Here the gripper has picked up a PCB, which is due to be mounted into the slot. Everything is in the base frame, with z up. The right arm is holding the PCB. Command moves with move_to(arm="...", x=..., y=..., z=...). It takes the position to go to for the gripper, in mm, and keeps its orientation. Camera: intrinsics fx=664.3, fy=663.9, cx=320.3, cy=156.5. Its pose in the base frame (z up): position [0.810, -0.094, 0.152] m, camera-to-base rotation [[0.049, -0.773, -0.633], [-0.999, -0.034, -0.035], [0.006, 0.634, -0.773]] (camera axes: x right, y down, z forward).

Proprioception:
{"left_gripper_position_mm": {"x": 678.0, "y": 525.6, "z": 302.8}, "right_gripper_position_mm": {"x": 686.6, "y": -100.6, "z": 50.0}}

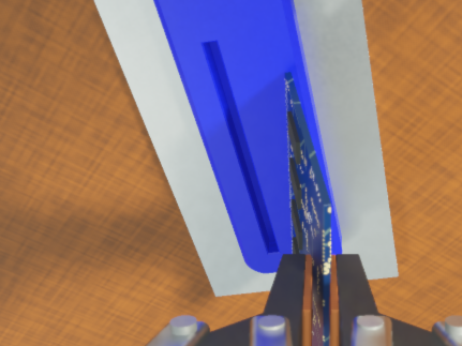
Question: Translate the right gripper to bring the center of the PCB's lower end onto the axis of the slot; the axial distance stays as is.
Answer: move_to(arm="right", x=693.5, y=-87.8, z=50.0)
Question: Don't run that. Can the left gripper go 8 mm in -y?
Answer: move_to(arm="left", x=678.0, y=517.6, z=302.8)
